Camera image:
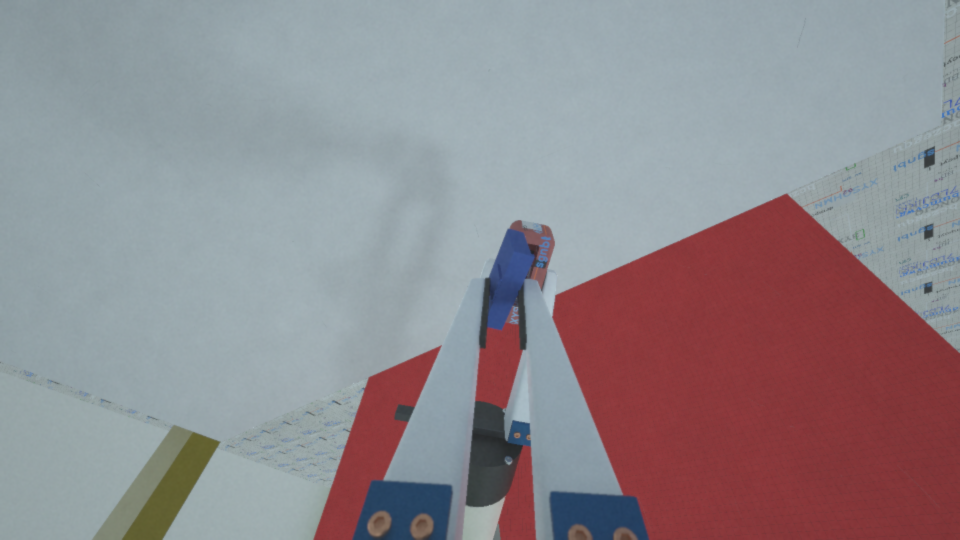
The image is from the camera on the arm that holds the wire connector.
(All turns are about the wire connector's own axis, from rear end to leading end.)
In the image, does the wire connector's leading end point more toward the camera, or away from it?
away
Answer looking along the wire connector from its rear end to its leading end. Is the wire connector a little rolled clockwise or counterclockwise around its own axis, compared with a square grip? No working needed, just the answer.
clockwise
